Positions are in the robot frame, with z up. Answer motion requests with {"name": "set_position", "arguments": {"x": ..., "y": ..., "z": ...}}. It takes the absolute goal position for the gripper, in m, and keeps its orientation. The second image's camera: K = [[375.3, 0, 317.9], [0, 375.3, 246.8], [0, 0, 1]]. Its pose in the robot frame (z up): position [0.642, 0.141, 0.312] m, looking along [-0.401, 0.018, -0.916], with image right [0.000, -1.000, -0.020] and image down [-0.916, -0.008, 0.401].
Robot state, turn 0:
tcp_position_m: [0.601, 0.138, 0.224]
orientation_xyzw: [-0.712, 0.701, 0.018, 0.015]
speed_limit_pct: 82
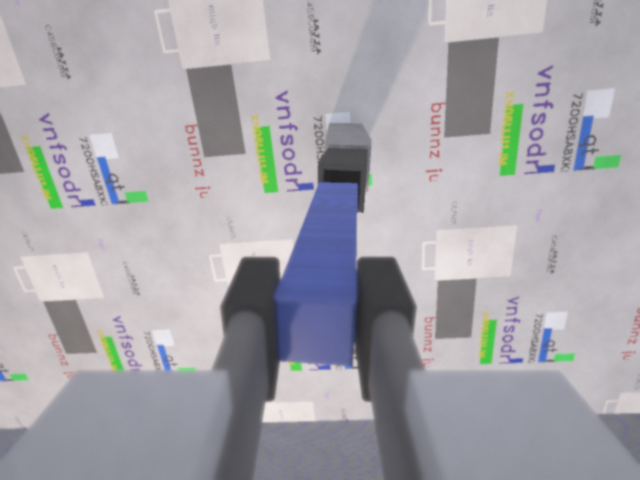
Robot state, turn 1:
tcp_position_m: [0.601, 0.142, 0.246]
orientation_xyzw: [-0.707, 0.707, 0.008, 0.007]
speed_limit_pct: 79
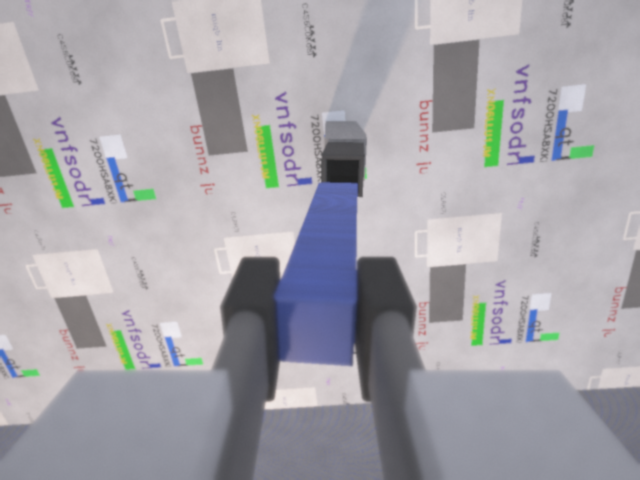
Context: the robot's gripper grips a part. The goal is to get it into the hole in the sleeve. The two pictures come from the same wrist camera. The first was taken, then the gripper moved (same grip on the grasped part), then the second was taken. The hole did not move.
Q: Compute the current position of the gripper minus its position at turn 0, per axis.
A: [0.000, 0.004, 0.022]
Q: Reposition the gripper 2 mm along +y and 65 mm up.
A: {"name": "set_position", "arguments": {"x": 0.601, "y": 0.144, "z": 0.311}}
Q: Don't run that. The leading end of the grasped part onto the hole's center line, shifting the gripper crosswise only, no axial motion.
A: {"name": "set_position", "arguments": {"x": 0.601, "y": 0.142, "z": 0.246}}
